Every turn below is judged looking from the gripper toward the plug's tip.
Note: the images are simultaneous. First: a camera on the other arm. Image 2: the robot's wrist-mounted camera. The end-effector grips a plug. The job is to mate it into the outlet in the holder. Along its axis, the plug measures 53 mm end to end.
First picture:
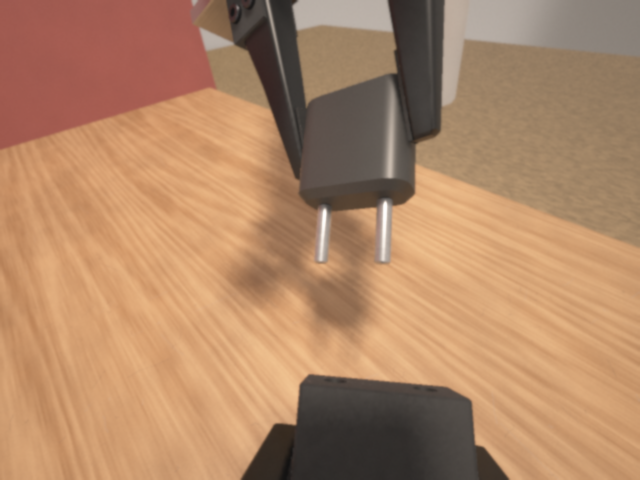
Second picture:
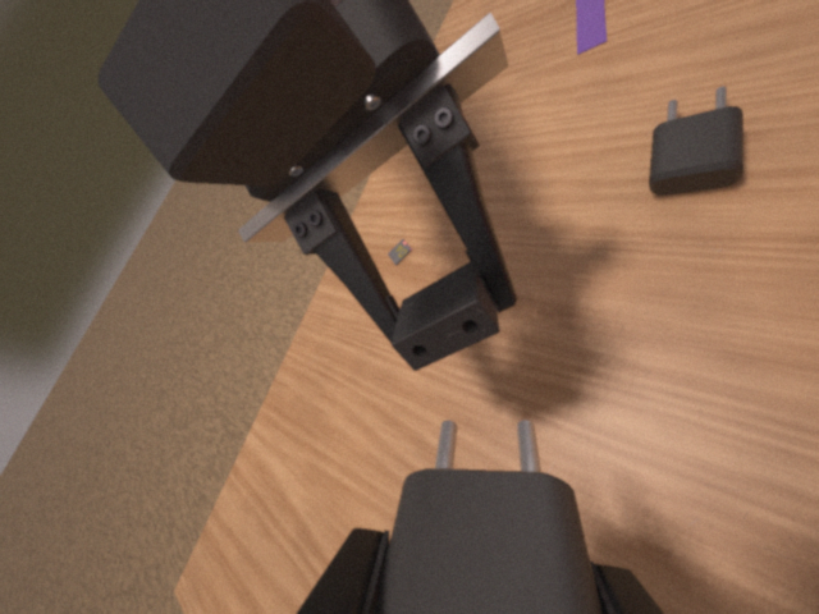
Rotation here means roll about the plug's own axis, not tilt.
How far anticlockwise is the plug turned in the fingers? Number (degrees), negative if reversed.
11
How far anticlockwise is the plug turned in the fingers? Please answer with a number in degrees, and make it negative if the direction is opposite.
11
